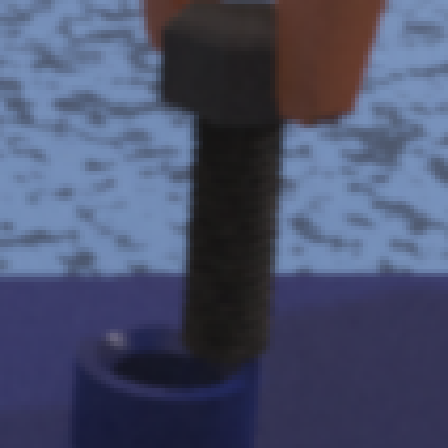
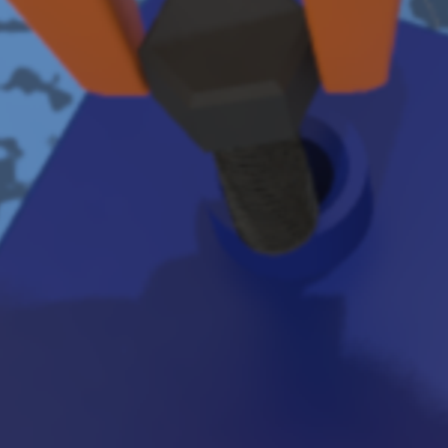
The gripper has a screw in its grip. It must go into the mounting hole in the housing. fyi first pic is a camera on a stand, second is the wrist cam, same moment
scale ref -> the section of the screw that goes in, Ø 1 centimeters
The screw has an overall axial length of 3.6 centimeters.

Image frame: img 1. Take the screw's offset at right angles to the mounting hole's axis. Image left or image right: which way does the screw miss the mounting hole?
Image right
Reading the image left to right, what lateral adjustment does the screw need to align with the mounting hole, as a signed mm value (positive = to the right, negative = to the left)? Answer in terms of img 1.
-5.8 mm
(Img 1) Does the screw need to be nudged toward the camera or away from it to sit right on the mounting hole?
Toward it
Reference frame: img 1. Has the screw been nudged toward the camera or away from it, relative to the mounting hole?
Away from it
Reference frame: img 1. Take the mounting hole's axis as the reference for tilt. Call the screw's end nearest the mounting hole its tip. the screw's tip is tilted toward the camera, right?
no
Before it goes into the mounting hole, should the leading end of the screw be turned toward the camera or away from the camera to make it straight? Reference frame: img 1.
toward
